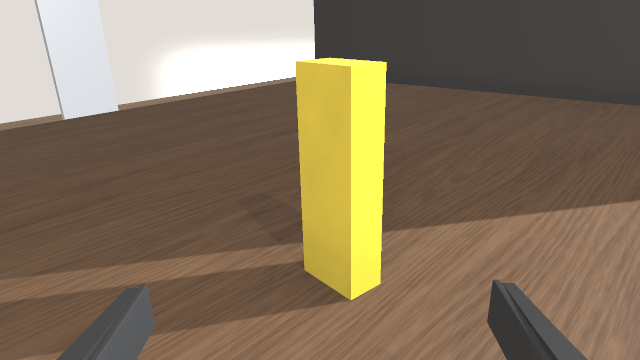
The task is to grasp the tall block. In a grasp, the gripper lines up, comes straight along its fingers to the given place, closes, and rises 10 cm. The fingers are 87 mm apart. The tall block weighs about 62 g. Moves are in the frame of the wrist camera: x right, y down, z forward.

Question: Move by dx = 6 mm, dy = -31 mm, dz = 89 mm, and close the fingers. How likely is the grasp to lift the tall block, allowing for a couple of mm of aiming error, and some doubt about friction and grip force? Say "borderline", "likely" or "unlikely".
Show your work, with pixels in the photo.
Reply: Open fingertips: (238, 183) and (426, 179)
Their height above the table: 49 mm
Way in: clear.
The fingers overlap it by 23 mm from their tips.
Width at the pads: 32 mm
Once gripped, the pads press on it head-on.
Weight: about 62 g
Center of mass: (340, 179)
The pads can hold that.
Answer: likely

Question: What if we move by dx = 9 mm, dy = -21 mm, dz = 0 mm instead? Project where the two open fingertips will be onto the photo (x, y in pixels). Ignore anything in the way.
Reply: (186, 223) and (524, 218)

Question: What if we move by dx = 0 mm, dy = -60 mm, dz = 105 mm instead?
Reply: (232, 125) and (407, 122)
